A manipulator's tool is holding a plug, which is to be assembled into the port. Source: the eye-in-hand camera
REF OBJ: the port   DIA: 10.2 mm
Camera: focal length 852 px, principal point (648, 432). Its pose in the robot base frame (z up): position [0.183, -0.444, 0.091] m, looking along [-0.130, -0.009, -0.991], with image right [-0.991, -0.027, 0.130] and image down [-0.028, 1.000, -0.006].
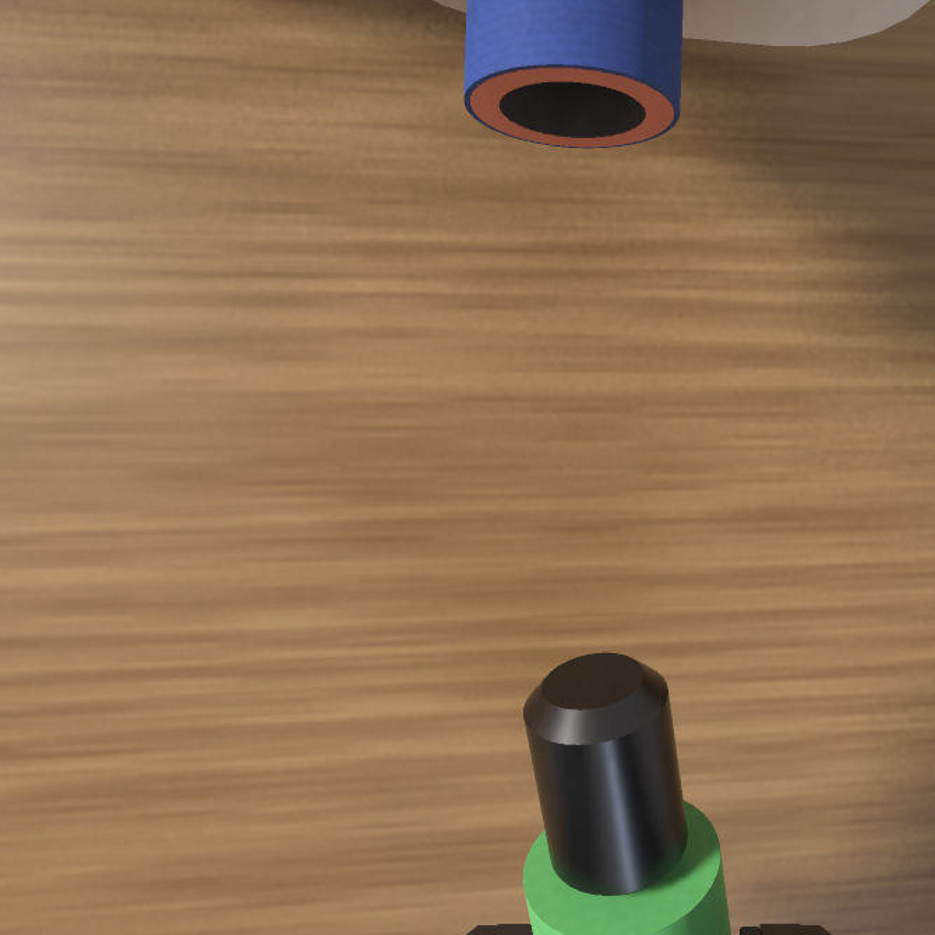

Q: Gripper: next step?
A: Tilt the plug's tail end 9.9° left and 15.3° closer to the camera, pivoting on its leading end. Shift the plug 2 mm left and 4 mm farther from the camera. Then slide it straight in.
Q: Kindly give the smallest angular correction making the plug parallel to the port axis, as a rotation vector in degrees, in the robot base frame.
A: [15, 0, -11]
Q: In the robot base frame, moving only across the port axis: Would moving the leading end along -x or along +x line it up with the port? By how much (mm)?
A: +x, 2 mm
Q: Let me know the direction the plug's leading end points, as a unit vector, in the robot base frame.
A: [0.19, -0.95, 0.25]
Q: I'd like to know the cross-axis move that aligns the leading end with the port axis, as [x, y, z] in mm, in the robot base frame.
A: [2.2, 0.0, -4.0]
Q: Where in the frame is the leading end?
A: (592, 679)
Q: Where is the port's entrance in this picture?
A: (573, 111)
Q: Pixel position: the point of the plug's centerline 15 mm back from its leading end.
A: (623, 869)
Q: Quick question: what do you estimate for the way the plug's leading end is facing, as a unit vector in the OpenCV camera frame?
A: [-0.13, -0.96, -0.26]
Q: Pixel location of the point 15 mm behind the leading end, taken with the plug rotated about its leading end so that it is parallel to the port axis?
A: (586, 912)
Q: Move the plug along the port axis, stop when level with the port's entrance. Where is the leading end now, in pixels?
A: (608, 90)
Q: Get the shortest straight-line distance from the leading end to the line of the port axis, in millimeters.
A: 5 mm
